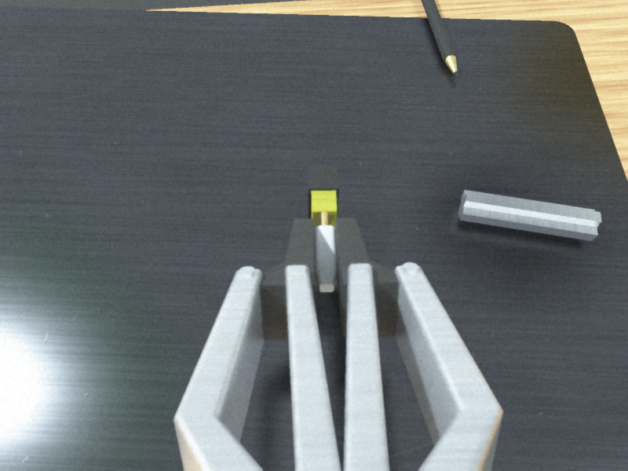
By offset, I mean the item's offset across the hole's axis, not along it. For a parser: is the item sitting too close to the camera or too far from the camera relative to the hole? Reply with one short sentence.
It is too close to the camera.

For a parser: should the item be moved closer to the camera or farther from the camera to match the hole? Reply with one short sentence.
It should be moved farther from the camera.

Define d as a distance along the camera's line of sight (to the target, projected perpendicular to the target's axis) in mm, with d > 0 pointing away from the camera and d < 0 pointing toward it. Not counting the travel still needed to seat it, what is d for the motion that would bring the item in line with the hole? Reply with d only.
5.3
